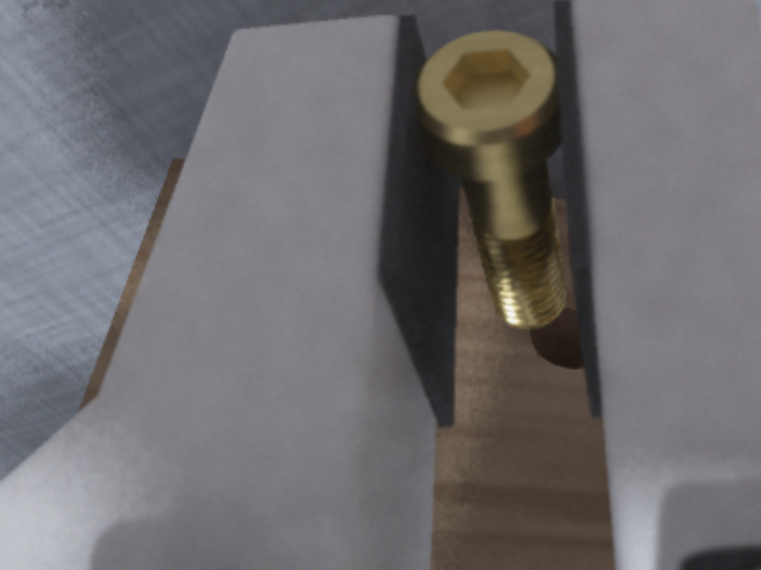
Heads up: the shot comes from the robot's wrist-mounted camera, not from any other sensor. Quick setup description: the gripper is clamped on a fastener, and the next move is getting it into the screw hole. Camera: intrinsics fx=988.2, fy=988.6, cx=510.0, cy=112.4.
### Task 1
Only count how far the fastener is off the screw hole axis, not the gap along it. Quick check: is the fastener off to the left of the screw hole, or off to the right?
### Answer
It's off to the left.
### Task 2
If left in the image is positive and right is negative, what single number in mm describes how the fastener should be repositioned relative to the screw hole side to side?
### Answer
-3 mm
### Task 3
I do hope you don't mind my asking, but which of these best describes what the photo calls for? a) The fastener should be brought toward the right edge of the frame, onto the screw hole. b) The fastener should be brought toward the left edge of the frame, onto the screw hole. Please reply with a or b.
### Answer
a
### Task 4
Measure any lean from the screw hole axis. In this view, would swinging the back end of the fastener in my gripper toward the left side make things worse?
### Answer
Yes
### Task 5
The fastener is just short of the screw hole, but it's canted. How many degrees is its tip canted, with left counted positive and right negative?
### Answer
-13°
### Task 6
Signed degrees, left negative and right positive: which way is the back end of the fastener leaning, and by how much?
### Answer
-13°
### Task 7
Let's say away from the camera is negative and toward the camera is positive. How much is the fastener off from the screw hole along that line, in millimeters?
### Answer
+9 mm
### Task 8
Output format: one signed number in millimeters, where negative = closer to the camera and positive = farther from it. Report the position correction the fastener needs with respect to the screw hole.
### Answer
9
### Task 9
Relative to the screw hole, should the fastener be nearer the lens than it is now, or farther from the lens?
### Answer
Farther
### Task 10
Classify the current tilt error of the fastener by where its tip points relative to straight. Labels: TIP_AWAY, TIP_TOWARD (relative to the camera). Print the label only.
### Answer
TIP_AWAY
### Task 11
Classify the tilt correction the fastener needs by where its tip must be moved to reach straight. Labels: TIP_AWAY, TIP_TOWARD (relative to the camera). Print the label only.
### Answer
TIP_TOWARD
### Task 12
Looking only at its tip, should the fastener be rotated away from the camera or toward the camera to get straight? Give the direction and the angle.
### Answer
Toward the camera, 14°
